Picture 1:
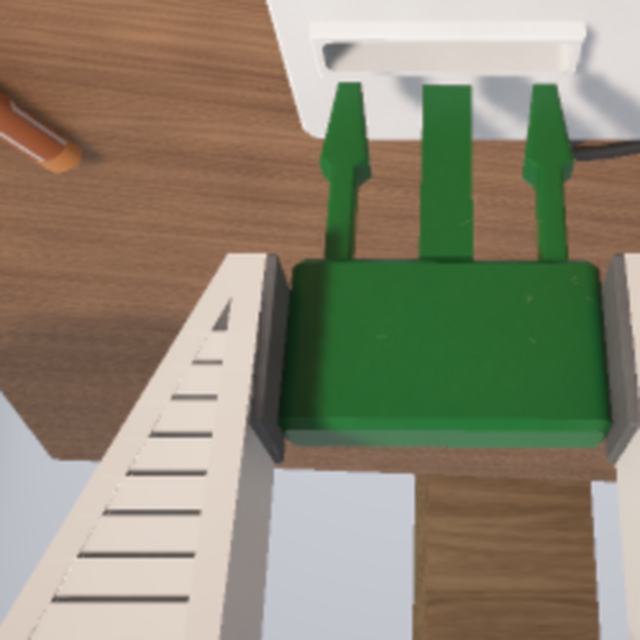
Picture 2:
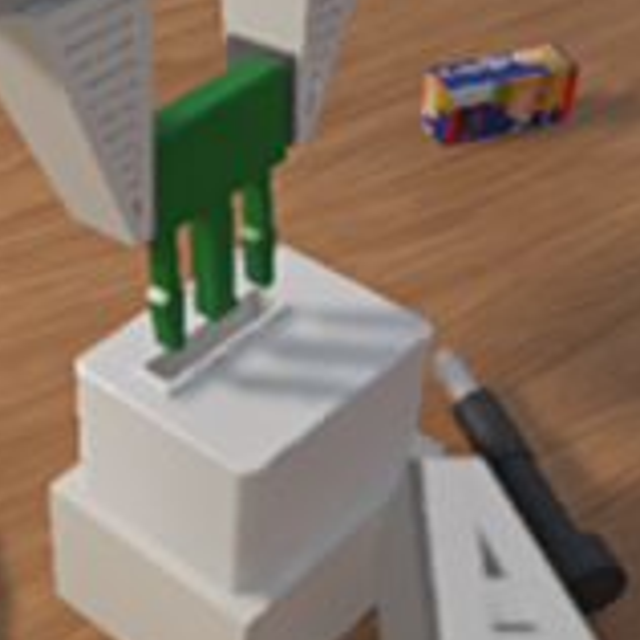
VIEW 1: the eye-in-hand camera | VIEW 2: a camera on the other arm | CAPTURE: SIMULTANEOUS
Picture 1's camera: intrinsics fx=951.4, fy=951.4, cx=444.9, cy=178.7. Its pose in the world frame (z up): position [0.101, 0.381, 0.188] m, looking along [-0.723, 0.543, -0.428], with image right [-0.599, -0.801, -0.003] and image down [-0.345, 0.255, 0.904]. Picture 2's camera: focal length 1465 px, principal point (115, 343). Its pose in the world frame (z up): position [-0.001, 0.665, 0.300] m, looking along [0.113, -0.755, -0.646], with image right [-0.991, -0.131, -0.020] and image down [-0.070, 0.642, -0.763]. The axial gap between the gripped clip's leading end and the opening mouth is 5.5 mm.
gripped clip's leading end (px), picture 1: (447, 94)
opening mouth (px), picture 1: (447, 57)
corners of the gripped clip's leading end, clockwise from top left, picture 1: (337, 81), (557, 82), (553, 107), (341, 106)
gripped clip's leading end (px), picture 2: (216, 312)
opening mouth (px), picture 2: (213, 333)
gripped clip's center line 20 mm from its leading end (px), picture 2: (211, 223)
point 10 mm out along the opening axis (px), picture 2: (215, 292)
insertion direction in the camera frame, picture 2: [0.02, 0.76, 0.65]
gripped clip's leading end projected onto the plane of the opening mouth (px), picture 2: (215, 334)
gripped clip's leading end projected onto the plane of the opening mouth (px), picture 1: (447, 59)
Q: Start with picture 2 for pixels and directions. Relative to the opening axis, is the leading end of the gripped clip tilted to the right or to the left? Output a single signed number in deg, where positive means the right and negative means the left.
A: 4
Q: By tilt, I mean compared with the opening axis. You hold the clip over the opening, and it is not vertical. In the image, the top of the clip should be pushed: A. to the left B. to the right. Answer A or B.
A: B
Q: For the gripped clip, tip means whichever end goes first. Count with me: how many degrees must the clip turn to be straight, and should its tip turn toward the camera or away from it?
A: 3 degrees, away from the camera.
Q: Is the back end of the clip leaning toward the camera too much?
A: No
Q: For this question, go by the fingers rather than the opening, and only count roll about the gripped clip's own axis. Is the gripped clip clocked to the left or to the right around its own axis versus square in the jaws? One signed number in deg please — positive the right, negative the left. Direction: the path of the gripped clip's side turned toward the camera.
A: 0
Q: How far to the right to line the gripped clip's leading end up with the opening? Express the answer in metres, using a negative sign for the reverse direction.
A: -0.0003
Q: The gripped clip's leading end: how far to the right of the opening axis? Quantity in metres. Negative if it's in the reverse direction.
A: 0.0003
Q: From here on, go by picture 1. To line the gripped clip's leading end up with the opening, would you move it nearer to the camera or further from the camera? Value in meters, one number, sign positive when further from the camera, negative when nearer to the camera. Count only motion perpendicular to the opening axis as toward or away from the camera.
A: -0.0004
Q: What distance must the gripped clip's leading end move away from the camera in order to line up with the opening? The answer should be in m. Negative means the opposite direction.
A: -0.0004
